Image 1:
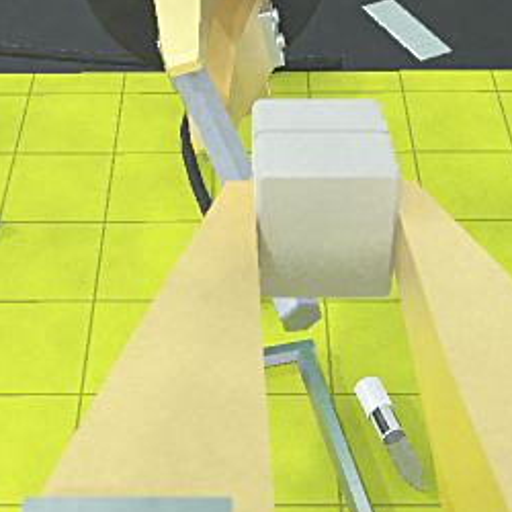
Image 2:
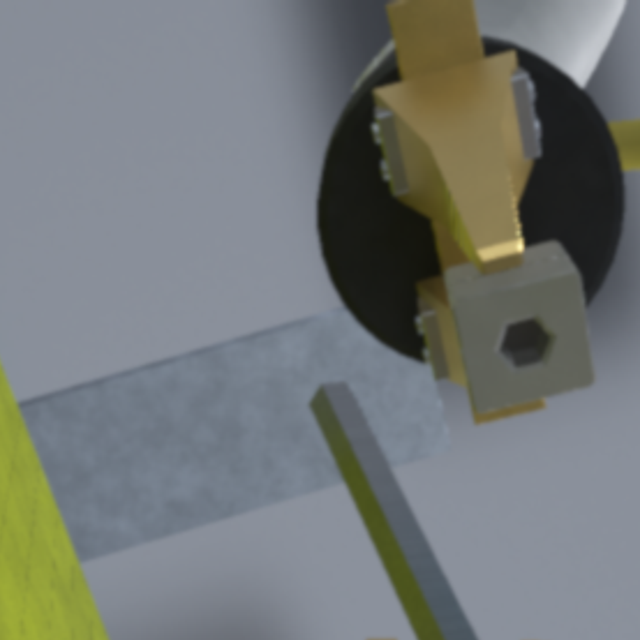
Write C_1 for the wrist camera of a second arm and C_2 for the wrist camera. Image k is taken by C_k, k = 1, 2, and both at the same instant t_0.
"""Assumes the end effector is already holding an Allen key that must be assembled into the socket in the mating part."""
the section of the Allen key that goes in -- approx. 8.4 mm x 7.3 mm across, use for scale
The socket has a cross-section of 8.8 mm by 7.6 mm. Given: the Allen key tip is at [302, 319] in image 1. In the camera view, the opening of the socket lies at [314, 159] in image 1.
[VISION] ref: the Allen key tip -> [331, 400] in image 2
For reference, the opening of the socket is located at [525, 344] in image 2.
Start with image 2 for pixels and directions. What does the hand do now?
Tilt the Allen key's tail end 13.1° to the left and 15.9° nearer to the camera, pivoting on its tip. Roll it 15.3° anticlockwise, as seen from its tail end. Move the Allen key 34 mm to the right and 3 mm nearer to the camera. Then slide it straight in.
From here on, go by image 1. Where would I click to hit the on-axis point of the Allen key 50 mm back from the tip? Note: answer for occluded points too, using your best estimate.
[223, 147]
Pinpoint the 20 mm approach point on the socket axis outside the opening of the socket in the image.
[305, 106]
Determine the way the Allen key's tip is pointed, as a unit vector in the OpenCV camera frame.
[0.28, 0.65, -0.70]
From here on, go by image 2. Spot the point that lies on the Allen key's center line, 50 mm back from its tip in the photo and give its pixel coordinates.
[420, 581]
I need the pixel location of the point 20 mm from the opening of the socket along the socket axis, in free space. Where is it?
[540, 380]
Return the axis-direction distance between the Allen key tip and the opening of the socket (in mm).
3 mm
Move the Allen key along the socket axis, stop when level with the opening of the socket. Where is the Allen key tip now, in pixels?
[332, 395]
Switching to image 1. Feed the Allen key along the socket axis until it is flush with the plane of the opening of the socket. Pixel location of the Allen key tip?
[303, 328]
